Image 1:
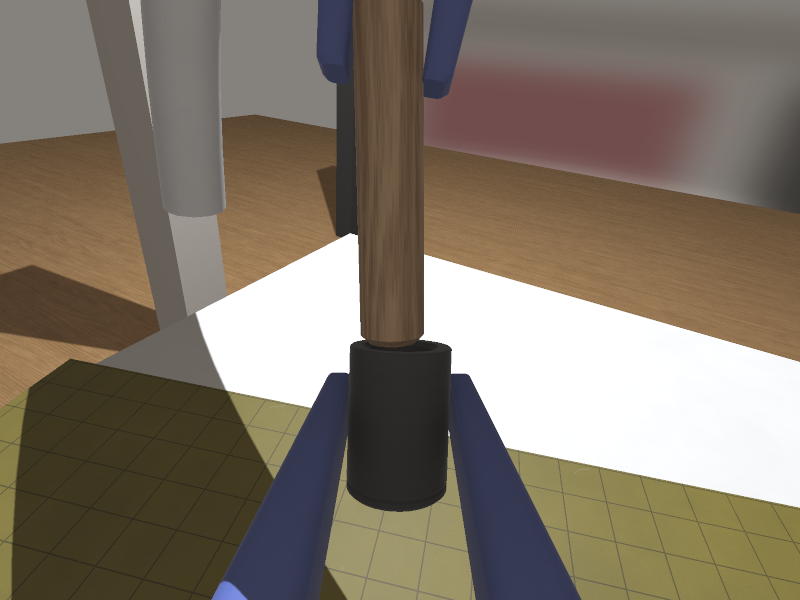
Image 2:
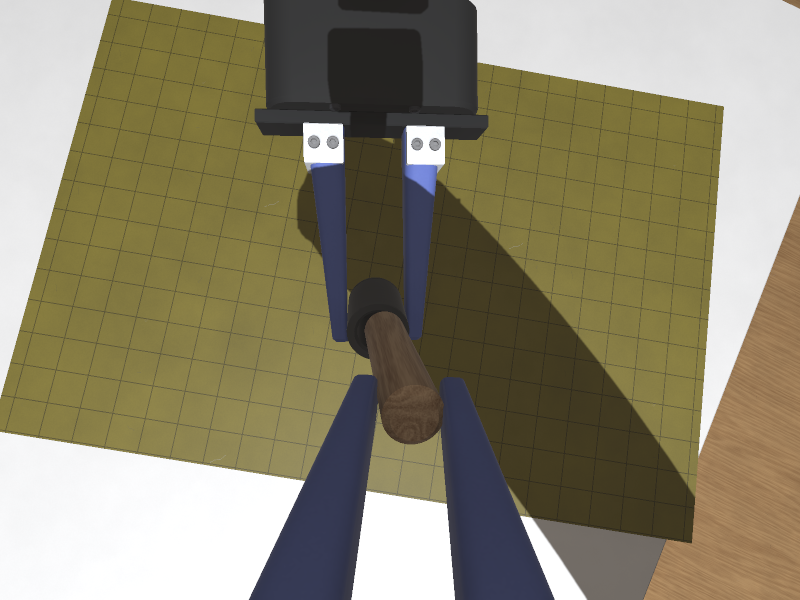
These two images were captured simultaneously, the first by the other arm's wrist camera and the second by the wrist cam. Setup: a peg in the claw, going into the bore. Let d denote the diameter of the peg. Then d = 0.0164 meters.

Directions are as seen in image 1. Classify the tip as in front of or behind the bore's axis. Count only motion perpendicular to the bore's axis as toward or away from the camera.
In front
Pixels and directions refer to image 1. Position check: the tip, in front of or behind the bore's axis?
In front
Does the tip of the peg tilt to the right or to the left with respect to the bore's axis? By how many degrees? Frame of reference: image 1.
2° right
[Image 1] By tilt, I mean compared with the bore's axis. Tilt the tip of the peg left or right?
Left
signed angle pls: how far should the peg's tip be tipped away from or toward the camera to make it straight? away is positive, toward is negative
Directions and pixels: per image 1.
-7°
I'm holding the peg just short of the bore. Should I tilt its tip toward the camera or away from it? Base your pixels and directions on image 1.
Toward the camera.
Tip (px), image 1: (392, 340)
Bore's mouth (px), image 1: (400, 345)
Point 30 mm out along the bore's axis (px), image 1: (404, 231)
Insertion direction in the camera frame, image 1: [-0.03, 1.00, 0.05]
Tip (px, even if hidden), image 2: (383, 329)
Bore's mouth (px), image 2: (378, 332)
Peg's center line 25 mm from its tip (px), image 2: (390, 347)
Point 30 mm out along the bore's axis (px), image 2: (381, 364)
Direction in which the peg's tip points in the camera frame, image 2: [-0.13, -0.21, 0.97]
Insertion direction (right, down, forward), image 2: [-0.09, -0.33, 0.94]
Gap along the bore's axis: 1.4 mm
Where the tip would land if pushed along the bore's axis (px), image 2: (383, 327)
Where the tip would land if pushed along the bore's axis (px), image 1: (392, 346)
